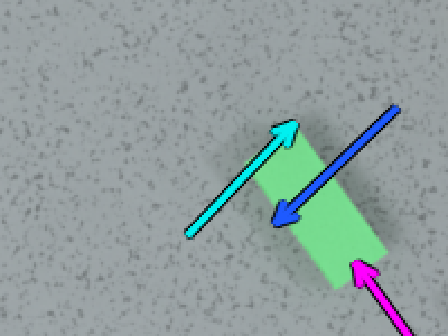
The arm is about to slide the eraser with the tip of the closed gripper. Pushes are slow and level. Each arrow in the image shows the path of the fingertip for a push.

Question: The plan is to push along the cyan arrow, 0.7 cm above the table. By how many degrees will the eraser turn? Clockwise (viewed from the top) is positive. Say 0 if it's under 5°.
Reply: 48
